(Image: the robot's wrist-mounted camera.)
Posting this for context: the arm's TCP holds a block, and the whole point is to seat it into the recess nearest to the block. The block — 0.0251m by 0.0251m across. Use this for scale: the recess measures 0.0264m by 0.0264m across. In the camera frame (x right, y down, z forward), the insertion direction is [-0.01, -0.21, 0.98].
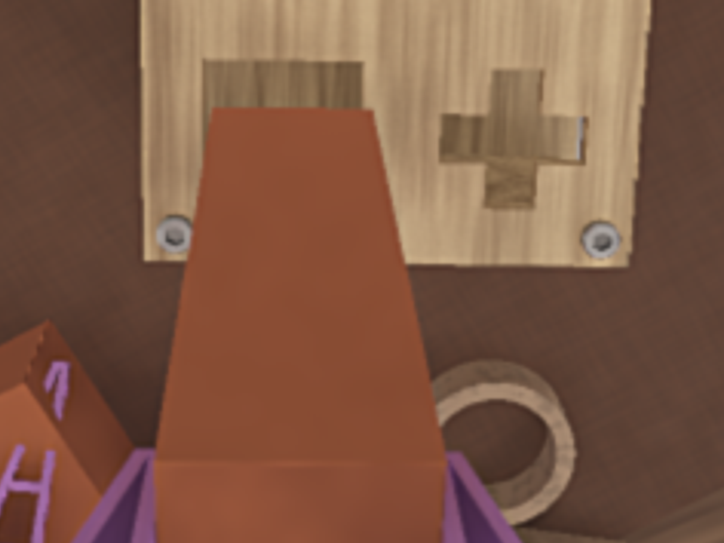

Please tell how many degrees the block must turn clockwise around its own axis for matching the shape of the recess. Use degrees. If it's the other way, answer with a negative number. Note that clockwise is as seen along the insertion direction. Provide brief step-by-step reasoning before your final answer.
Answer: Across its leading end, its midline runs from [212, 180] to [370, 182]
Matched to the recess, that would run from [212, 180] to [370, 182]
So it's rolled about 0°
Answer: 0
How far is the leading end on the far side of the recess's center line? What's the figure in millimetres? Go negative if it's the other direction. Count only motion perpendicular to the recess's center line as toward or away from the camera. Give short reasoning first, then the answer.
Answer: Leading end at [291, 181], recess at [282, 136]
Gap along the axis ≈ 9.6 mm
Pushed straight in, it lands at [291, 159]
Its miss has a component of 22.7 px away from the camera
Scale that way ≈ 5.7 px/mm
Offset = 22.7 / 5.7 = 4.0 mm
Answer: 4.0
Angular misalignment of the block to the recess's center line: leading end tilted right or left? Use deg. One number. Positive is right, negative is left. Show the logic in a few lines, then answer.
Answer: Leading end at [291, 181]
50 mm back along its center line: [294, 358]
If it were straight, that would be at [290, 342]
The difference has a component of 4.7 px right
At about 8.54 px/mm, that's 4.7 / 8.54 = 0.6 mm
Its back end leans asin(0.6 / 50) = 1° that way, so its leading end points left
Answer: -1
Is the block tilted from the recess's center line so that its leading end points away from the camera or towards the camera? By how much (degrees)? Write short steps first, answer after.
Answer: Leading end at [291, 181]
50 mm back along its center line: [294, 358]
If it were straight, that would be at [290, 342]
The difference has a component of 15.3 px away from the camera
At about 7.77 px/mm, that's 15.3 / 7.77 = 2.0 mm
Its back end leans asin(2.0 / 50) = 2° that way, so its leading end points towards the camera
Answer: 2° towards
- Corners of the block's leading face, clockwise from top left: [212, 106], [372, 108], [367, 254], [212, 252]
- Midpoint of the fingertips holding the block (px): [297, 490]
